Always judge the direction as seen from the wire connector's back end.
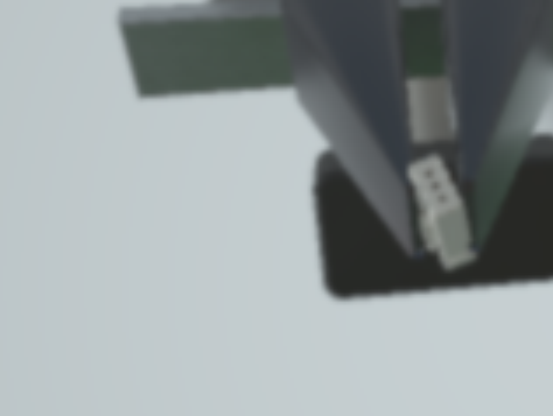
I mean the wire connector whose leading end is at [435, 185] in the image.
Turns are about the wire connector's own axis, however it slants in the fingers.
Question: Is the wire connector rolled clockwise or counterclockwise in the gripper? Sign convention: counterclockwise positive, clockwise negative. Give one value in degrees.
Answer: -19.4
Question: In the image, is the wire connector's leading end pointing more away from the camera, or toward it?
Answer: Toward
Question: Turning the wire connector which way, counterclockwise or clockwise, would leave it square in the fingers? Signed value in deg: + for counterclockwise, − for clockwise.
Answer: +19.4
